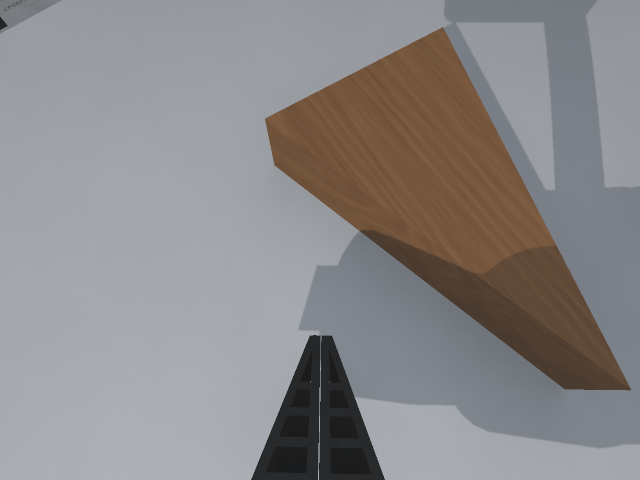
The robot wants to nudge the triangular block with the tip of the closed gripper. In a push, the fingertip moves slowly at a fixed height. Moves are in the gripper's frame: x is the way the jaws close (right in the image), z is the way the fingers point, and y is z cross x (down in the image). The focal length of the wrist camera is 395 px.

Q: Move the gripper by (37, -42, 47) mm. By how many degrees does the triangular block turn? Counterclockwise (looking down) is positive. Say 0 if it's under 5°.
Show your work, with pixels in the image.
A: The push goes from (320, 347) to (429, 161).
In the image, it goes mostly up.
The center of mass is at (420, 179). Projected to the push's height, it's at (423, 174).
The push's line passes through the center of mass.
Pushing up, through the center of mass, slides it with almost no turn.
Answer: 0
